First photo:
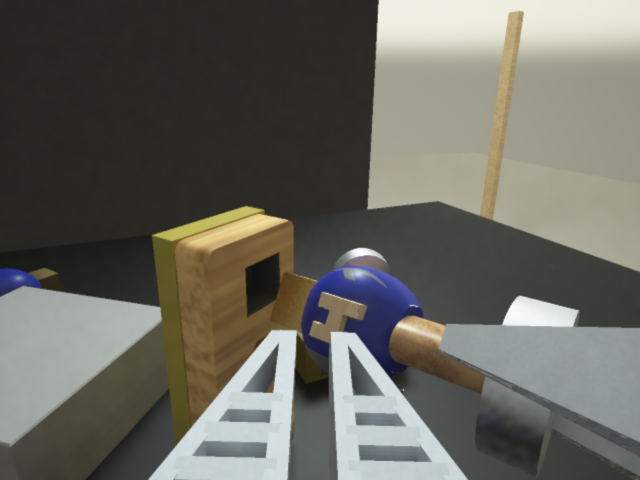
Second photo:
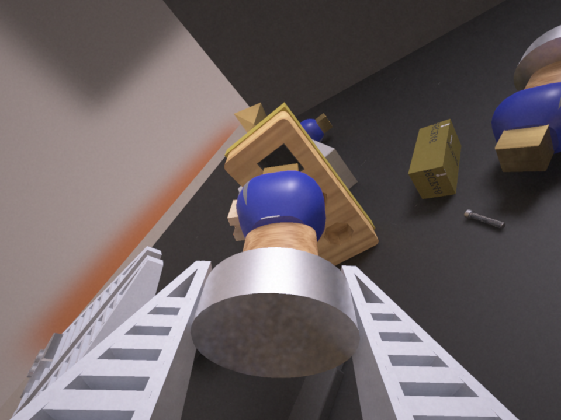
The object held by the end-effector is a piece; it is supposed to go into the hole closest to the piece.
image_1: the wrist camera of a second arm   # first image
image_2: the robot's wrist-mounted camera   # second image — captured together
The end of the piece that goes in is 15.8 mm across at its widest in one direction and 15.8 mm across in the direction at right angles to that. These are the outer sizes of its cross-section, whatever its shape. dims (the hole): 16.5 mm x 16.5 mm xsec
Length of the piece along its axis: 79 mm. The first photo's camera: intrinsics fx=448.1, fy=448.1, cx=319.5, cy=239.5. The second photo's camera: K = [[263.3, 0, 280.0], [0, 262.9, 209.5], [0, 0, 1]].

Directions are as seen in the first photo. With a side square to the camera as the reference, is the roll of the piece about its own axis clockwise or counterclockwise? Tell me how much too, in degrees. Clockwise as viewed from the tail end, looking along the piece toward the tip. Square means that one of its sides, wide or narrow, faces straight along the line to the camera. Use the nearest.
5° counterclockwise
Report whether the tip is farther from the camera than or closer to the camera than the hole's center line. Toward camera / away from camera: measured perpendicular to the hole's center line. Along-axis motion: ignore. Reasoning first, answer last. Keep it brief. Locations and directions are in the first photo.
The first photo: tip at (290,298), hole at (263,283)
The second photo: tip at (283,179), hole at (280,166)
Let g be the gap along the axis, d the offset away from the first photo's camera, and s the offset downward in the first photo
s ≈ 2.0 mm
In the first photo it looks 9.7 mm out along the axis: 0.81 g + 0.59 d = 9.7
In the second photo it looks 1.3 mm across the axis (right is positive): 0.99 d + 0.11 s = 1.3
Solving: g = 11.2 mm, d = 1.1 mm
Answer: Farther
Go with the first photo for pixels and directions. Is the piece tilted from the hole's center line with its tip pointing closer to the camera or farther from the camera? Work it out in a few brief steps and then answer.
Tip at (290,298)
30 mm back along its center line: (370,326)
If it were straight, that would be at (373,324)
The difference has a component of 1.5 px closer to the camera
At about 1.27 px/mm, that's 1.5 / 1.27 = 1.2 mm
Its tail end leans asin(1.2 / 30) = 2° that way, so its tip points farther from the camera
Answer: Farther
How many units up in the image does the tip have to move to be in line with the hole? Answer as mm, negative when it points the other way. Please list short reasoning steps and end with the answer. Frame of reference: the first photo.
Tip at (290,298), hole at (263,283)
Gap along the axis ≈ 11.2 mm
Pushed straight in, it lands at (263,289)
Its miss has a component of 5.8 px down in the image
Scale that way ≈ 2.98 px/mm
Offset = 5.8 / 2.98 = 1.9 mm
Answer: 1.9
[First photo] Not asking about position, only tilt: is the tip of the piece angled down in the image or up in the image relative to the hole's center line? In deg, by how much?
1° up
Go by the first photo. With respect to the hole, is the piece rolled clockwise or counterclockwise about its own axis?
Clockwise
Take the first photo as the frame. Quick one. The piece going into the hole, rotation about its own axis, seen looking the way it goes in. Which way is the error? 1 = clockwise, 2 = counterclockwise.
1
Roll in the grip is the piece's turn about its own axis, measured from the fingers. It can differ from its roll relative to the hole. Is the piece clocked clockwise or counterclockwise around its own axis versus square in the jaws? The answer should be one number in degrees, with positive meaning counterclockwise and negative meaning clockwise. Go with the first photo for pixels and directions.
13
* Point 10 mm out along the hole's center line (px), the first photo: (287,291)
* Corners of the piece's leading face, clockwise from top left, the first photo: (283,272), (309,279), (296,322), (269,319)
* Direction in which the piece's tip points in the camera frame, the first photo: [-0.81, -0.20, 0.54]
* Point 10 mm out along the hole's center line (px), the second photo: (280,175)
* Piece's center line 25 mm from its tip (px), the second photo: (281,210)
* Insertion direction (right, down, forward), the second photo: [0.00, -0.57, 0.82]
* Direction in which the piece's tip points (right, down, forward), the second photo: [0.04, -0.59, 0.81]
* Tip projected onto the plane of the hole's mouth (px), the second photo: (283,169)
